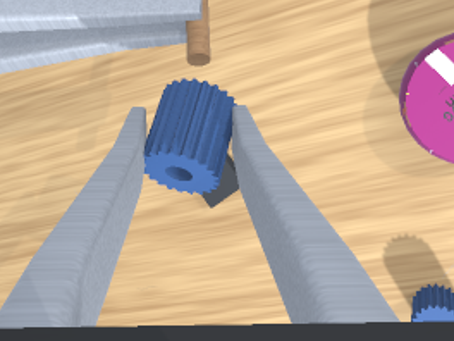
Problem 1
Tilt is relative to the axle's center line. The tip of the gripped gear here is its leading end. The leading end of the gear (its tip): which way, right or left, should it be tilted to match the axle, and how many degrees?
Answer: Left, 15.4°
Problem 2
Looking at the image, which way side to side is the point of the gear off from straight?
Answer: Right
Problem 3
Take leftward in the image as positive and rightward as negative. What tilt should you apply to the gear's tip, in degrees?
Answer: 15.4°
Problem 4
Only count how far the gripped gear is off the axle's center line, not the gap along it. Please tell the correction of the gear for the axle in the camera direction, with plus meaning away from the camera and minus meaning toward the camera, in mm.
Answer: +1.7 mm
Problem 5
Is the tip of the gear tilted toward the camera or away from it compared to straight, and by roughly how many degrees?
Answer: Away from the camera, 5.8°
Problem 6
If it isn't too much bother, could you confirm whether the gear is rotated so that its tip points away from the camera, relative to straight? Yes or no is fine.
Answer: Yes
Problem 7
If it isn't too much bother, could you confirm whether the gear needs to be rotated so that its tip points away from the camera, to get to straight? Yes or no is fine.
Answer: No
